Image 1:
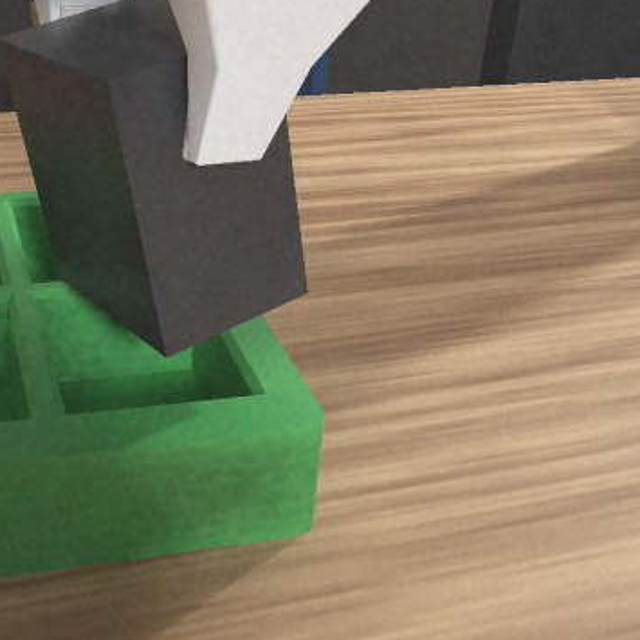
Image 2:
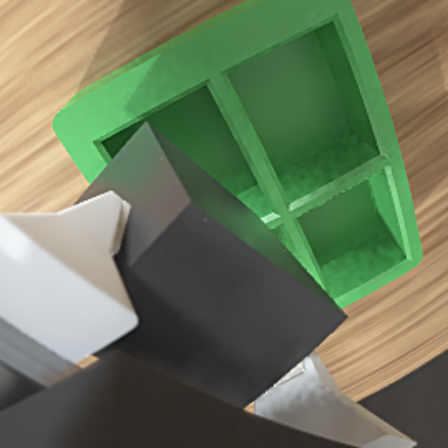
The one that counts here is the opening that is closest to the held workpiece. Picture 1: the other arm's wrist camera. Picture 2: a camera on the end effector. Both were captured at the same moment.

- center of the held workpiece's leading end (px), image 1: [178, 285]
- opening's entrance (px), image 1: [137, 338]
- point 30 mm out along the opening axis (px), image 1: [137, 225]
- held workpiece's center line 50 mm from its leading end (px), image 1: [138, 84]
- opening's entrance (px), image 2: [191, 182]
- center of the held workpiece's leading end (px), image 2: [168, 212]
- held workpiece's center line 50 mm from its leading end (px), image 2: [207, 303]
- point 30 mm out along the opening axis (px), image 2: [197, 226]
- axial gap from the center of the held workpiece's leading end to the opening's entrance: 13 mm
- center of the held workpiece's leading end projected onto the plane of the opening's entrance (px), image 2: [168, 194]
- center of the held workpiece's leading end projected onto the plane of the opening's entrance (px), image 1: [177, 334]
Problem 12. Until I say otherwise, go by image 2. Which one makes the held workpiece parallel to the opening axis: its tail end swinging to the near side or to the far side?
far side
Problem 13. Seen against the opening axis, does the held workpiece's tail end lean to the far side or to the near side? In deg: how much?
near side, 4°
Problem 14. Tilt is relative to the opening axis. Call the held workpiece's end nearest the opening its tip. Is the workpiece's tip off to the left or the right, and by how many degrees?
The left, 10°
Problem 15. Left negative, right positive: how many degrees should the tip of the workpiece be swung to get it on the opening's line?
10°
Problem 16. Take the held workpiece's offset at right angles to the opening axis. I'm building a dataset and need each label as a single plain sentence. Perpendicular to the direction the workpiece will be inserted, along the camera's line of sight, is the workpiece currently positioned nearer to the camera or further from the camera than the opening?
It is positioned further from the camera.
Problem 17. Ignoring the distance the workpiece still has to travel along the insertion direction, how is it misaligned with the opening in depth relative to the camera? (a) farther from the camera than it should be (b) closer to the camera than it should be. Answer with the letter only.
a
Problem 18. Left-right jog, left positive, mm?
-9 mm
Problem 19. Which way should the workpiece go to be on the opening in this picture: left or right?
right
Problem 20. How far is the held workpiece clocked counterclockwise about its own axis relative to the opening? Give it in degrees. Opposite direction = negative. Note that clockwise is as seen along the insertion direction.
18
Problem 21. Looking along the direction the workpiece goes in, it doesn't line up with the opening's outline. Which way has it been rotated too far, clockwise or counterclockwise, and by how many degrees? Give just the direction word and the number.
counterclockwise 18
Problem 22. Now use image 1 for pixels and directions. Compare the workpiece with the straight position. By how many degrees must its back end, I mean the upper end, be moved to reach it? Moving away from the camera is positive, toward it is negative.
+2°
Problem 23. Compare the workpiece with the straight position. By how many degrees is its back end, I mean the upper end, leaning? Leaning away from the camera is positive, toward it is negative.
-2°
